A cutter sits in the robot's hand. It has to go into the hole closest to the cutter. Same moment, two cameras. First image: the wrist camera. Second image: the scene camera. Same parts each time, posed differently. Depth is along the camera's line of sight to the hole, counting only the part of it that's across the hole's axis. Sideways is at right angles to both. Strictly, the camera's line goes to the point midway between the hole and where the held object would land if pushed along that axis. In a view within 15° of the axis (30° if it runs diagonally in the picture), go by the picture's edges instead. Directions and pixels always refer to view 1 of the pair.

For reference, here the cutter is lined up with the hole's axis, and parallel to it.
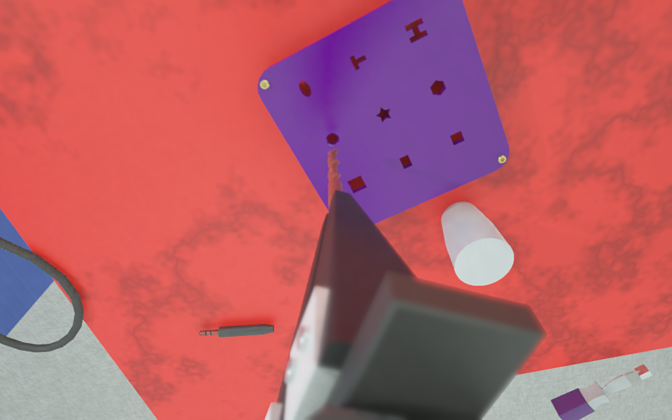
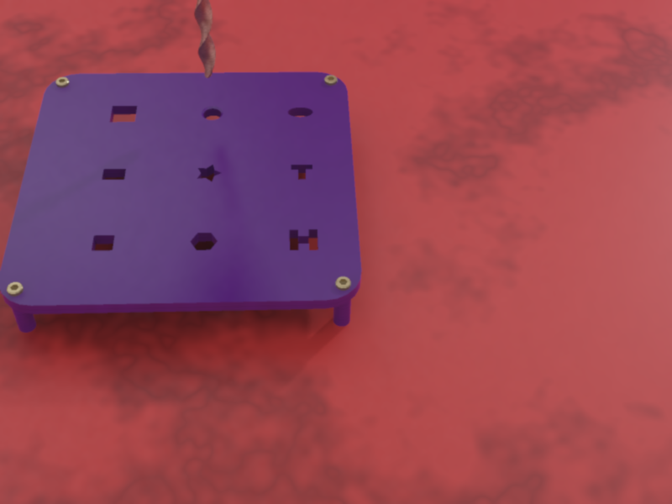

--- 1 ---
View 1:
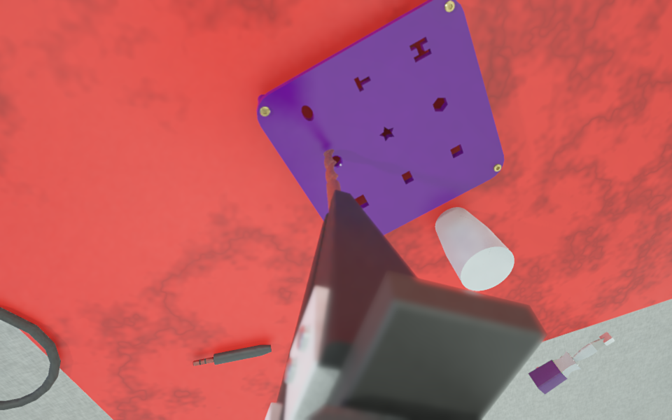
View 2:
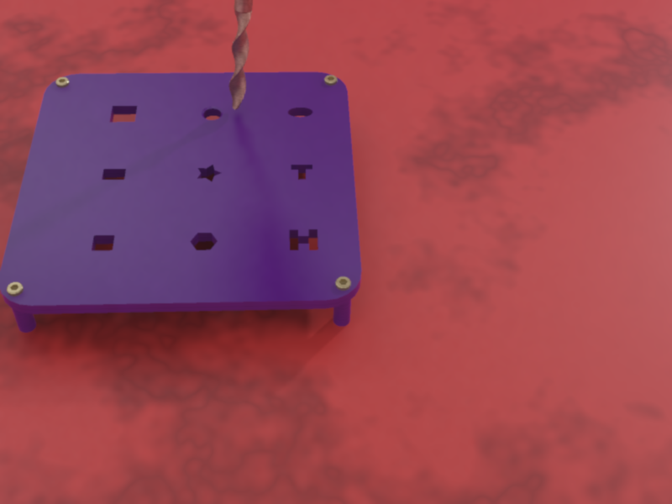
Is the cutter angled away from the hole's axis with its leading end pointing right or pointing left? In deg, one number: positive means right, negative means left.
6

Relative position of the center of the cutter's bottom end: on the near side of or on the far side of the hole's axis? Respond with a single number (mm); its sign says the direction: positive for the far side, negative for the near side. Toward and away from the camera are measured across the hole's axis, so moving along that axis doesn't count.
-7.9

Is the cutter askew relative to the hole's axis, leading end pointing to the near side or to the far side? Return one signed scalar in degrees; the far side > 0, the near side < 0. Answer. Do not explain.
6

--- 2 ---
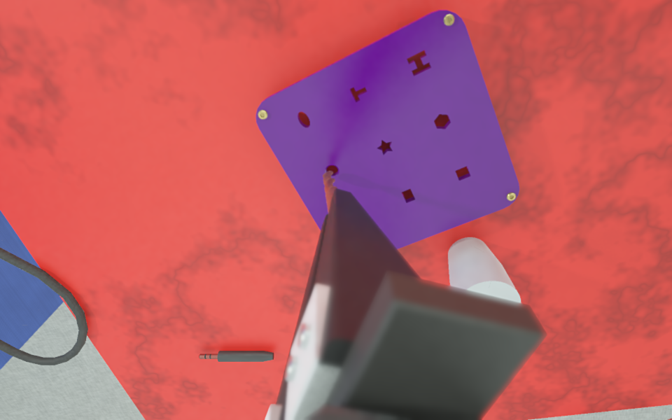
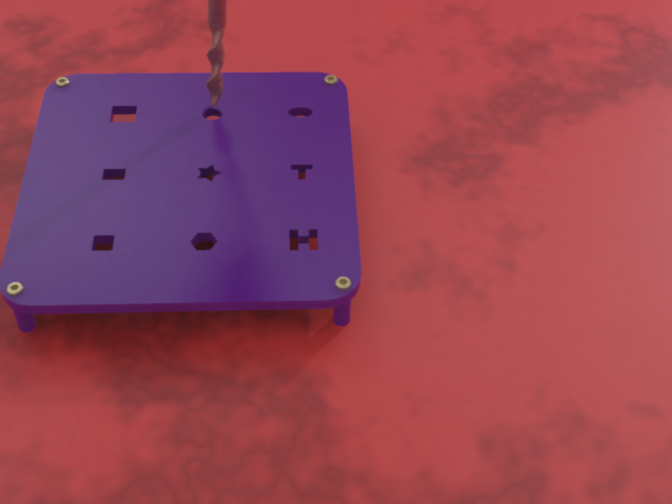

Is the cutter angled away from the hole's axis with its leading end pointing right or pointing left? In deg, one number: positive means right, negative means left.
-5

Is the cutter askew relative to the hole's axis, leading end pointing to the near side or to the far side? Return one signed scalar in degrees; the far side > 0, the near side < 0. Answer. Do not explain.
11
